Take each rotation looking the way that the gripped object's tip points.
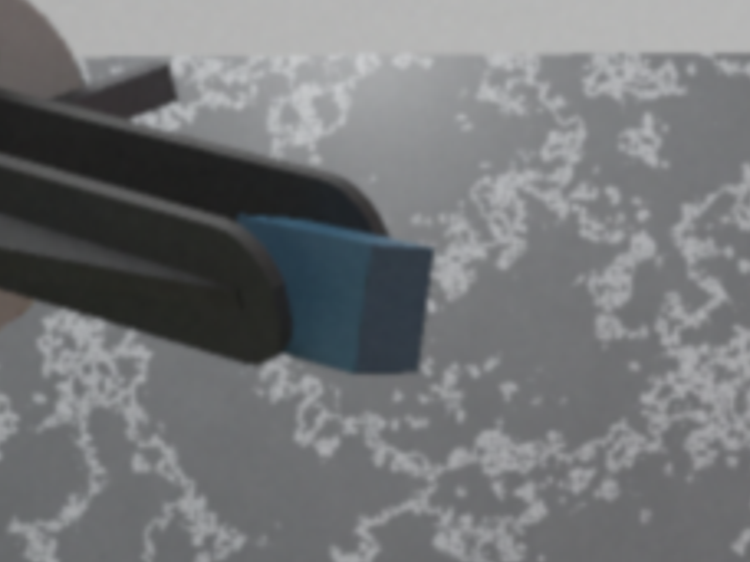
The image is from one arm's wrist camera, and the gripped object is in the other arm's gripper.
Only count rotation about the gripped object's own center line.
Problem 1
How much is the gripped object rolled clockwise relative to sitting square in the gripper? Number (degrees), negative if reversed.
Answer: -24

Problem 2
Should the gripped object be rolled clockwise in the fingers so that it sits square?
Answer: yes
